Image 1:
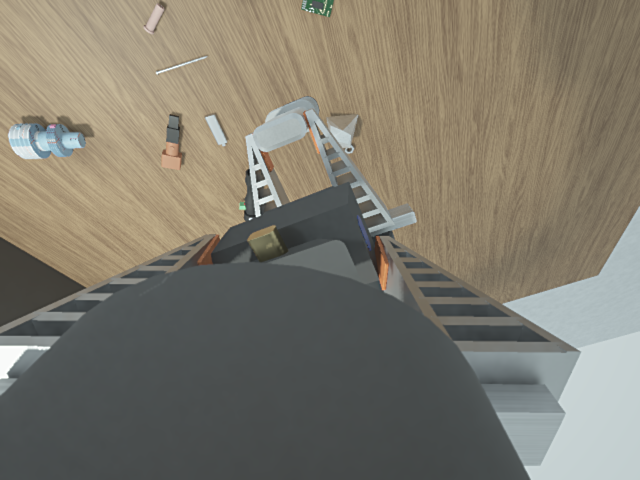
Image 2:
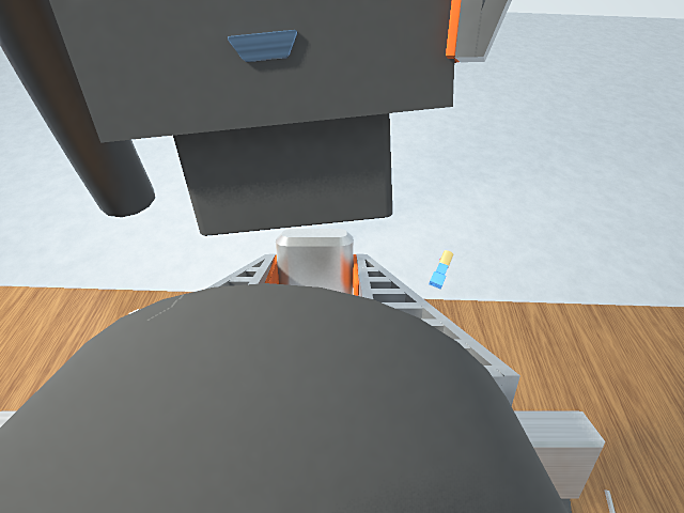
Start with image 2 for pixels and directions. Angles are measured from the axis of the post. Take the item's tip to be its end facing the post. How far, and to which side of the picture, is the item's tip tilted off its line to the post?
5° to the right

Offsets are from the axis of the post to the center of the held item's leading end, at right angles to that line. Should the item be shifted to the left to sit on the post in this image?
No

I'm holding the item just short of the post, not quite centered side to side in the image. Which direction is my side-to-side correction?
Rightward.

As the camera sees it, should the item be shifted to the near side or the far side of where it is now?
the far side
